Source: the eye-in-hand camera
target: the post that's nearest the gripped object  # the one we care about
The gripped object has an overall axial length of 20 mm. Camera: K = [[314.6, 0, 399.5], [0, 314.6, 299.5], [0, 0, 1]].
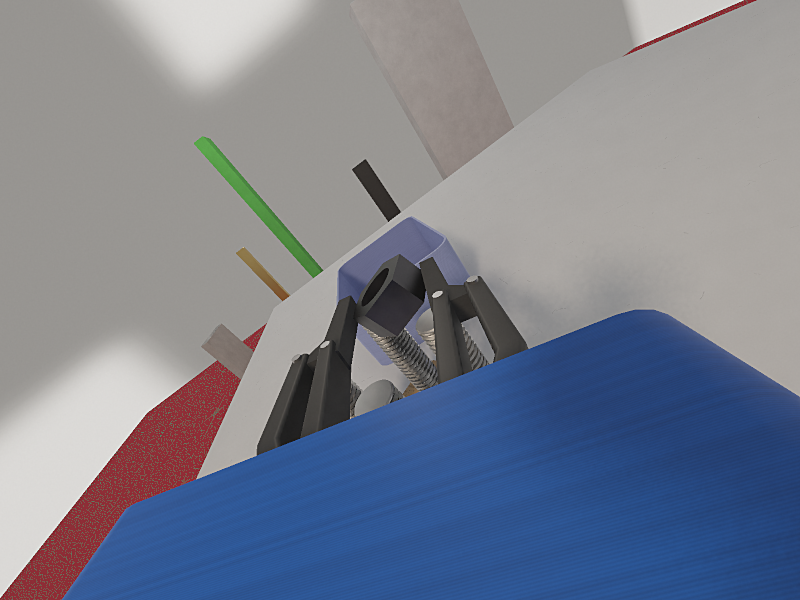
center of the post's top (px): (432, 317)
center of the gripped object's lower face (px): (404, 306)
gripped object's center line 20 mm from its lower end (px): (375, 287)
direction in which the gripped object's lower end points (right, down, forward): [0.78, 0.54, 0.32]
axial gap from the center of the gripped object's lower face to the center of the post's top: 13.1 mm
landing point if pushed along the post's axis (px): (416, 323)
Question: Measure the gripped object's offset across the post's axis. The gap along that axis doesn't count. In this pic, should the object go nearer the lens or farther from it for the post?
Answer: Nearer
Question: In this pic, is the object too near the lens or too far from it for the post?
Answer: Too far
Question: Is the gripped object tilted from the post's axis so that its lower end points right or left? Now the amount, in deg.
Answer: right, 17 degrees
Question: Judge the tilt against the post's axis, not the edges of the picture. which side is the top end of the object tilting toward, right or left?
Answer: left
